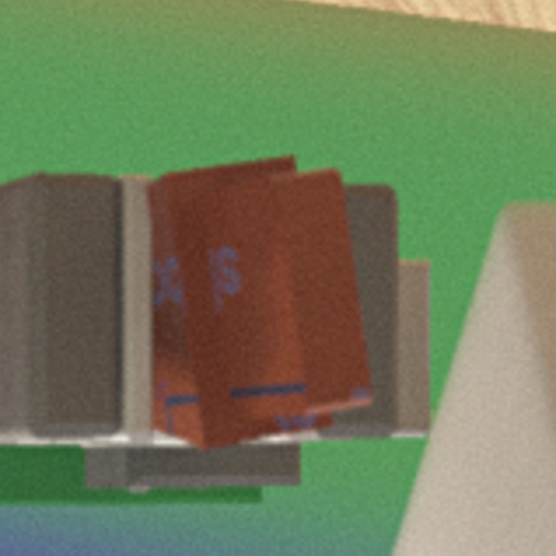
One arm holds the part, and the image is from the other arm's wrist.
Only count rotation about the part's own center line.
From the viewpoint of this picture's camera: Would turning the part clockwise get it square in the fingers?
Yes
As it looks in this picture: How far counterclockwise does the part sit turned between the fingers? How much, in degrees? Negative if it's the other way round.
+9
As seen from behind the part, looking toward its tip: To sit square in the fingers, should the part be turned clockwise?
No
